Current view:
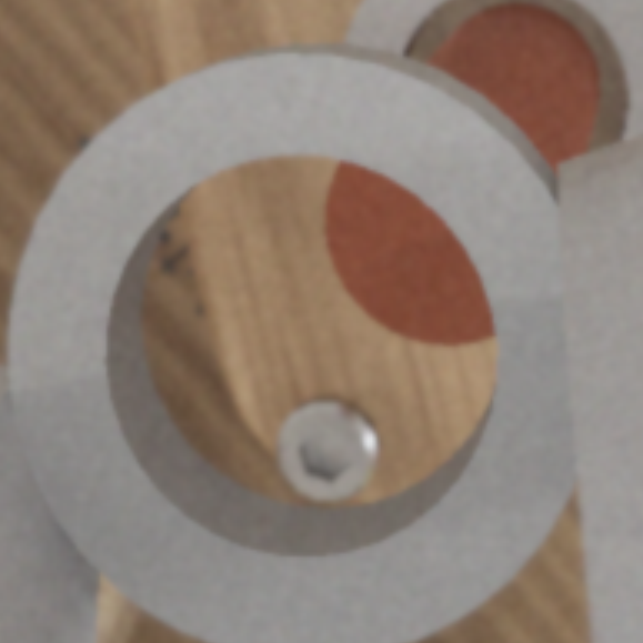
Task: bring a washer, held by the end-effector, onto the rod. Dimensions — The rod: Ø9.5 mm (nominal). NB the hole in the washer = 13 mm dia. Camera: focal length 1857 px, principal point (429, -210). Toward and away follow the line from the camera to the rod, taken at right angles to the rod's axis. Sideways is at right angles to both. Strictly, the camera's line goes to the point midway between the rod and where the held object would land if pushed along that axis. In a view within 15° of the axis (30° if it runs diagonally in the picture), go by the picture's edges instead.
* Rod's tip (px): (444, 224)
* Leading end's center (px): (321, 320)
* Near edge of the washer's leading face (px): (464, 83)
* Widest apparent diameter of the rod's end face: 246 px
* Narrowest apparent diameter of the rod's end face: 237 px
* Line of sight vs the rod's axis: 14.7°
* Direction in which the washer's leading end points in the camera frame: [0.09, 0.05, 0.99]
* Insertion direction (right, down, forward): [0.13, 0.00, 0.99]
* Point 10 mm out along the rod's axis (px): (408, 291)

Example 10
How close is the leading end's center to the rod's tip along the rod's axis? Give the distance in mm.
Unclear when looking along the axis: roughly 3 to 14 mm. A look from the side would help.
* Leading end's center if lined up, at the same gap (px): (419, 270)
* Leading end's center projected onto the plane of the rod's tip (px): (355, 269)

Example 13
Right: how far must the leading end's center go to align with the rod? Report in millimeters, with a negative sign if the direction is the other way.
2

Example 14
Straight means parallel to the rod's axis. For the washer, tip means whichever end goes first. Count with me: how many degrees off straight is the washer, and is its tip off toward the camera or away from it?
3.5 degrees, away from the camera.

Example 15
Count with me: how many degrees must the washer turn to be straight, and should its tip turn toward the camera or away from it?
3.5 degrees, toward the camera.

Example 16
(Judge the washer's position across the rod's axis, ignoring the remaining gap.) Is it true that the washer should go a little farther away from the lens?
No

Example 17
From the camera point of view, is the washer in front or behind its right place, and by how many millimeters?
Behind, 3 mm
